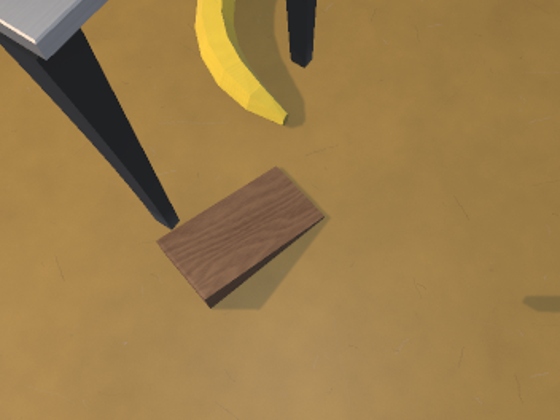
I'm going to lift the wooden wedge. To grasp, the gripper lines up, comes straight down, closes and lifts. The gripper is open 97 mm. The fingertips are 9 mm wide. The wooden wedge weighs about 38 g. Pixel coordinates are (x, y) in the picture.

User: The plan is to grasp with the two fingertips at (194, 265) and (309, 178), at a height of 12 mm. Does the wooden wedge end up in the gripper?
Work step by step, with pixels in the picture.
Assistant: Way in: a finger hits the wooden wedge at (190, 269).
Answer: No.
